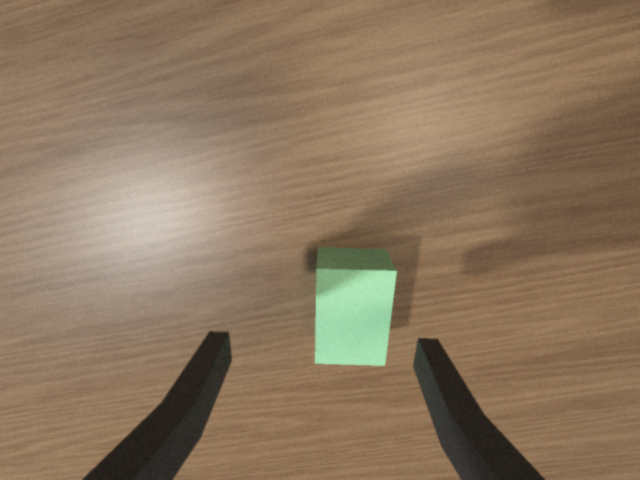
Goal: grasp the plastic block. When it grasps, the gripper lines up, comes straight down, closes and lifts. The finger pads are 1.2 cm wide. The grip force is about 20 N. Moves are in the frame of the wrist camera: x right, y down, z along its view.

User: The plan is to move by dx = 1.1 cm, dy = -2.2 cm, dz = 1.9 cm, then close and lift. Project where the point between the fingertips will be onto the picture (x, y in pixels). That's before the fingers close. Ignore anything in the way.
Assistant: [348, 278]

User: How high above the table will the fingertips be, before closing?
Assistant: 1.8 cm

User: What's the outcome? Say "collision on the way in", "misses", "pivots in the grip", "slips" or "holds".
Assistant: holds
